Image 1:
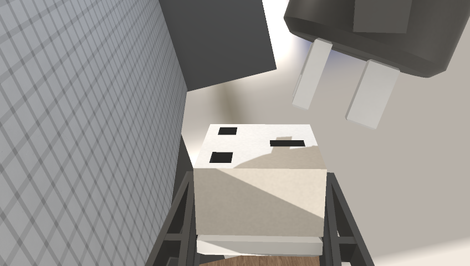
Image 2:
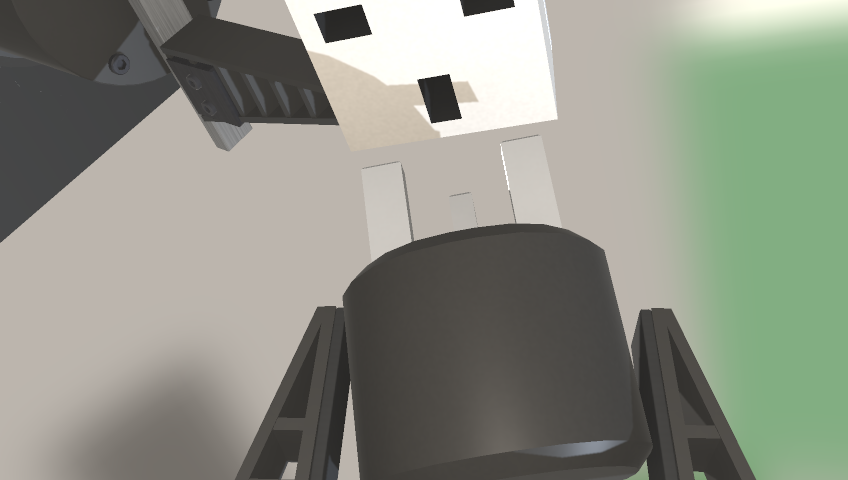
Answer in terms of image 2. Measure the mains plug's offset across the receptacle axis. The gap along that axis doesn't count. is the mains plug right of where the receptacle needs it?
yes

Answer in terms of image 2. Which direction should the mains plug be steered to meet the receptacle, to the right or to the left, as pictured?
It should be steered to the left.

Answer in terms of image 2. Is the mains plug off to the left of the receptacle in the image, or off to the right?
It's off to the right.

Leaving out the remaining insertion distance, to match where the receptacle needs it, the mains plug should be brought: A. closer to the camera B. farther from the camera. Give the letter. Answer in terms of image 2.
A

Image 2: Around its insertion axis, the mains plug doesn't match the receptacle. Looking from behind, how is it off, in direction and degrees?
Clockwise by 6°

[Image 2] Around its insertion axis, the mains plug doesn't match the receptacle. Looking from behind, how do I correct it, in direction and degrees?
Counter-clockwise by 6°

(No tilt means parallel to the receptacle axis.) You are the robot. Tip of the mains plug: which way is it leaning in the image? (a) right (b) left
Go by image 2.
b

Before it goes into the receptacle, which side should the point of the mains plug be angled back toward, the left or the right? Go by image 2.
It should be angled back toward the right.

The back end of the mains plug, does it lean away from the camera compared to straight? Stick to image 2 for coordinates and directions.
Yes

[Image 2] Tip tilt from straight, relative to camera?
17° toward the camera.

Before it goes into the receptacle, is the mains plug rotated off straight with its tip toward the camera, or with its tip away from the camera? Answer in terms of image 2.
It's rotated with its tip toward the camera.
